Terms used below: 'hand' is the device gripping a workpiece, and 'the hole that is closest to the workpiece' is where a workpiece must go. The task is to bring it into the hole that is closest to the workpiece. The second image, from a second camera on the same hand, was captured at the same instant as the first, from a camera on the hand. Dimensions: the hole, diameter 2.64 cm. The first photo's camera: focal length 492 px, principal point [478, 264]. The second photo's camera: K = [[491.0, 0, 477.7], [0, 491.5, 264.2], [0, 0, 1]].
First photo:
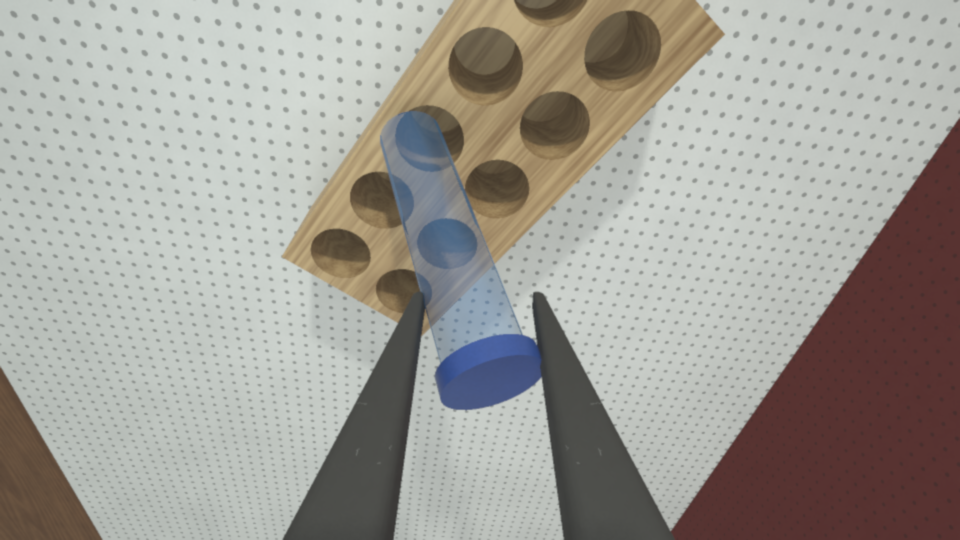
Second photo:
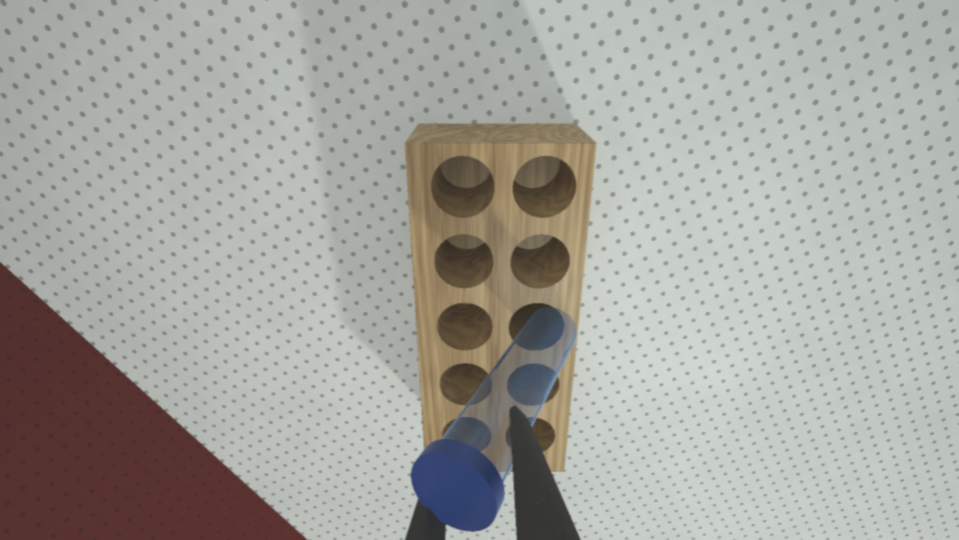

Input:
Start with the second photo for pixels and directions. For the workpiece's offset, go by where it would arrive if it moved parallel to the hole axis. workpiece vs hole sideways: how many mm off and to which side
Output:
7 mm, right
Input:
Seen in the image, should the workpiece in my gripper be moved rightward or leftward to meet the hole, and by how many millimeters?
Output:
Leftward, 7 mm
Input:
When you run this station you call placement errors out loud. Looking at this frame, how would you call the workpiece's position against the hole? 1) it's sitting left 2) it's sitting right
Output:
2
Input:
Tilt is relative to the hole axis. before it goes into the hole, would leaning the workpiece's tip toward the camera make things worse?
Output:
no
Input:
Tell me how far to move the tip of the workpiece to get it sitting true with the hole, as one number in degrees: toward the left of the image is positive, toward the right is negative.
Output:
22°
